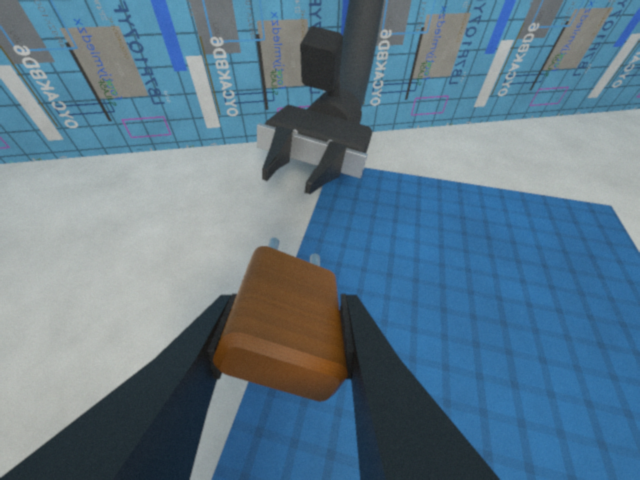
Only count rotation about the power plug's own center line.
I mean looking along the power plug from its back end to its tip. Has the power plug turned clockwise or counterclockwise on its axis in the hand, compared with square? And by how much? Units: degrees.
Clockwise, 25 degrees
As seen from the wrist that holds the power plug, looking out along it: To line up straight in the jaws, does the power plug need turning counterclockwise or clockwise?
Counterclockwise
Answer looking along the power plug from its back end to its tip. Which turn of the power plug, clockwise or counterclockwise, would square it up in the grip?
Counterclockwise
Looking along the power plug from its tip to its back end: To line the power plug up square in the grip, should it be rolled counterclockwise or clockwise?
Clockwise
